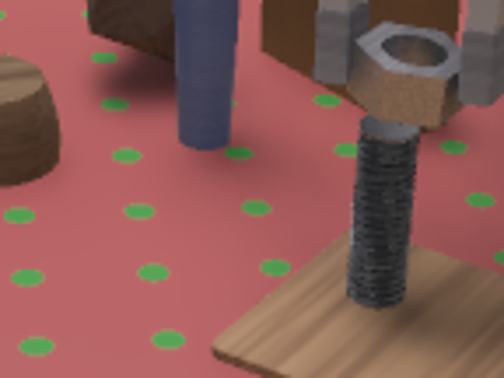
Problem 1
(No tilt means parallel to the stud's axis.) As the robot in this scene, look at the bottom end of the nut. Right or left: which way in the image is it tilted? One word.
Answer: left
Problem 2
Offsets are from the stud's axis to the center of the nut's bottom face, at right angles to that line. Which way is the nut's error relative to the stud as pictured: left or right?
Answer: Right
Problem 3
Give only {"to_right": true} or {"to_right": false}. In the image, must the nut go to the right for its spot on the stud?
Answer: {"to_right": false}
